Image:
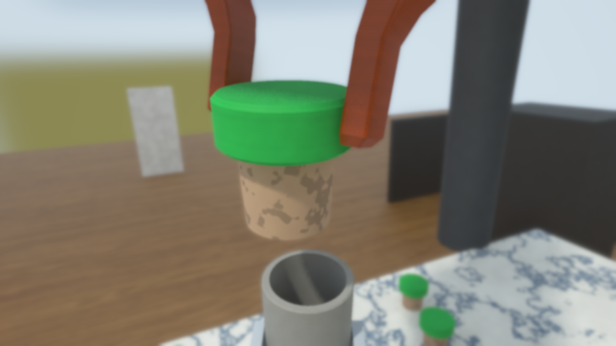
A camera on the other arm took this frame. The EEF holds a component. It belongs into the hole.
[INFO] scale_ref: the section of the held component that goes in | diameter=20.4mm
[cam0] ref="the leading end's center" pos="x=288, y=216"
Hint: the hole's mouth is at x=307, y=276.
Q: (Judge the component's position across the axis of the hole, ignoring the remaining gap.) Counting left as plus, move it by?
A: -5 mm

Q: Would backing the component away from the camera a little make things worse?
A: No

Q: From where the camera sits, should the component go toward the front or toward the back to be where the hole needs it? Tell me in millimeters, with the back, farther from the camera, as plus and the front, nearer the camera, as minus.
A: +5 mm
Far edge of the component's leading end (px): x=289, y=196
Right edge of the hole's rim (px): x=346, y=276
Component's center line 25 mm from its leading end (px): x=285, y=107
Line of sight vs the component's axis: 59°
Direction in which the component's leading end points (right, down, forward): [0.00, 0.92, 0.40]

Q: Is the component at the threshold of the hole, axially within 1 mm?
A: No
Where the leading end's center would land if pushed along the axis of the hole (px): x=290, y=291
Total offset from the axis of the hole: 7 mm
